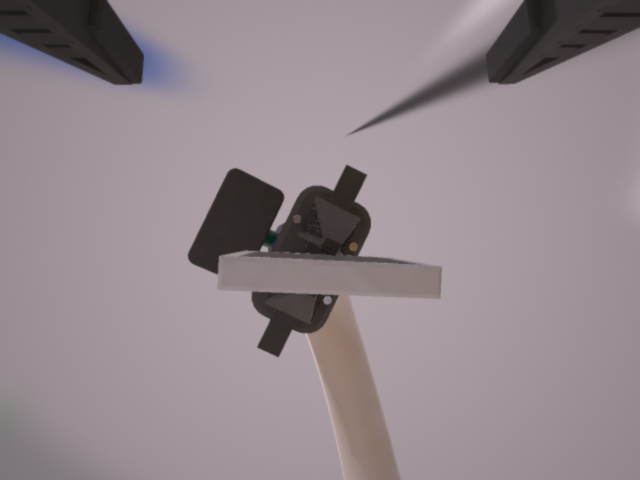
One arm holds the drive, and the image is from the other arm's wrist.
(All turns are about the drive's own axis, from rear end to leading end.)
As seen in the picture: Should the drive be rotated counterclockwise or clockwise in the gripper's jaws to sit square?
Clockwise
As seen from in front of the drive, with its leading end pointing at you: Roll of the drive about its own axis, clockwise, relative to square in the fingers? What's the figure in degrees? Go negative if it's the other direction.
-23
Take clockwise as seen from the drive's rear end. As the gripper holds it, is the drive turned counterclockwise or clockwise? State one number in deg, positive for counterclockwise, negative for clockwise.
-23
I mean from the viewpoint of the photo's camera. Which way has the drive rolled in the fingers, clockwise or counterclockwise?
Counterclockwise
